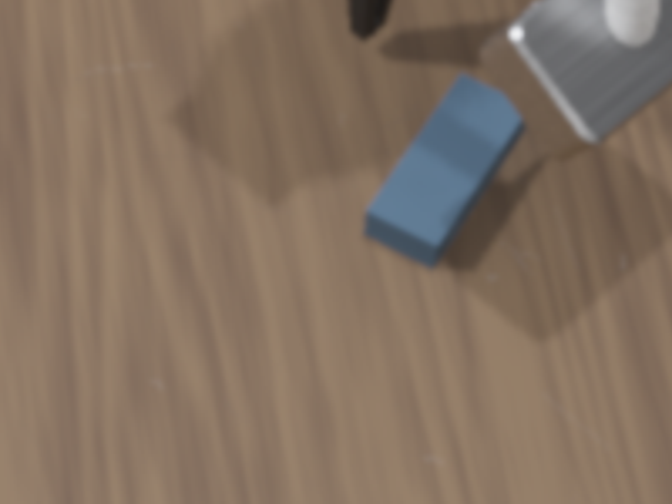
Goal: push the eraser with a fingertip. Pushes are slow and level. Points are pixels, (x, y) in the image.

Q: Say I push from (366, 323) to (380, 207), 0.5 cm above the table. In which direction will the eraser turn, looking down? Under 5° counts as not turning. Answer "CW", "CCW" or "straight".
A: CW
